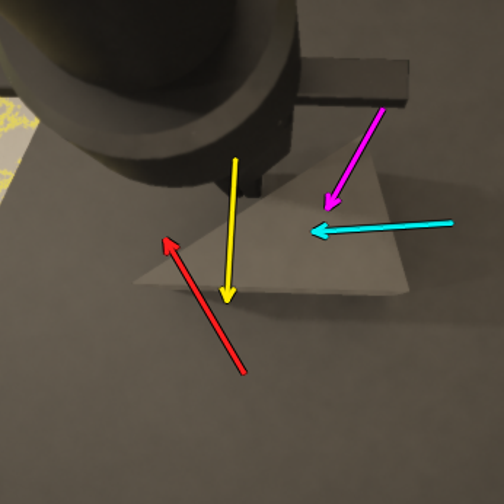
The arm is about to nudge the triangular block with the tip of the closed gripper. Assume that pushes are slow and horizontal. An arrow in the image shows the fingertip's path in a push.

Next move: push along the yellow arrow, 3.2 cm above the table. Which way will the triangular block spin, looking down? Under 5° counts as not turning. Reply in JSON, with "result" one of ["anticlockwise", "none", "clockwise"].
{"result": "anticlockwise"}
